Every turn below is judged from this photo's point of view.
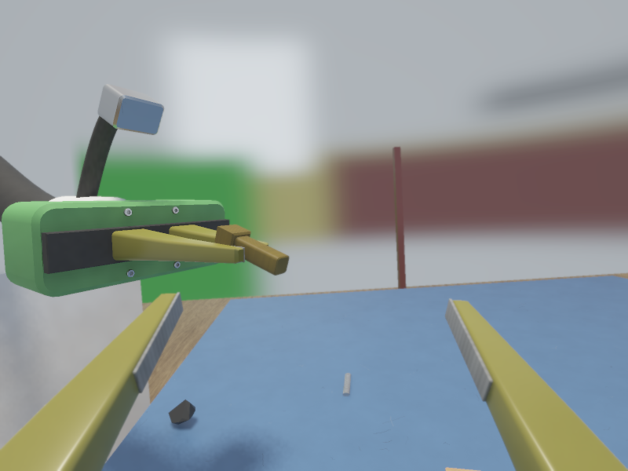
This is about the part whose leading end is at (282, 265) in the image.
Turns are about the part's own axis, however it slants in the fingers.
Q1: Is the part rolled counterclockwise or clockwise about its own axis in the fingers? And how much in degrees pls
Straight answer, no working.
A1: 0°
